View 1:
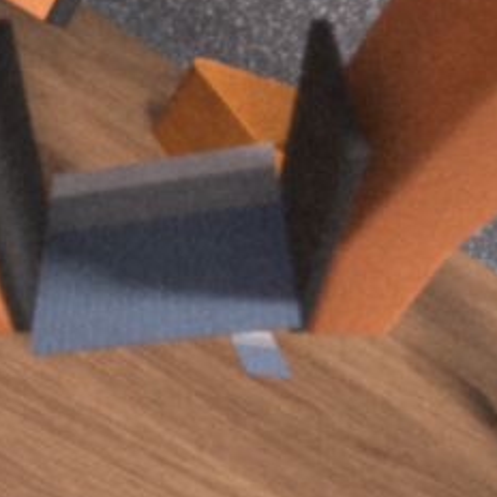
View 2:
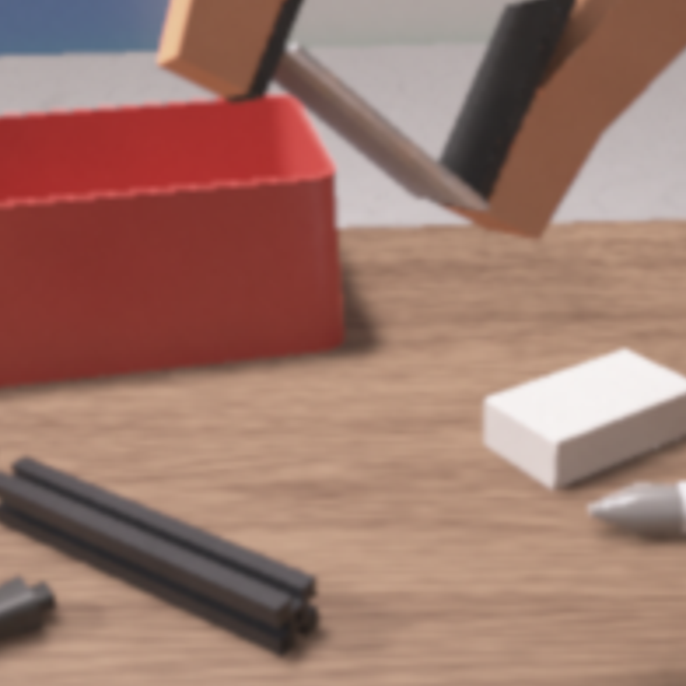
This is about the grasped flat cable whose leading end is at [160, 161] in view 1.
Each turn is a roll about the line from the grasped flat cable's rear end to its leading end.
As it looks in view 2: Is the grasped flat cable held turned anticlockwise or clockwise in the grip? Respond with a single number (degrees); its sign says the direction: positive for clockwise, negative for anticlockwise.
12.1
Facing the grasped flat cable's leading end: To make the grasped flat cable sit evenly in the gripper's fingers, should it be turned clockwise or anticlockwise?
Anticlockwise
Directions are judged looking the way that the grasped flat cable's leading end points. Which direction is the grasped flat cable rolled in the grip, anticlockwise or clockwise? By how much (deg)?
Anticlockwise, 12.1°
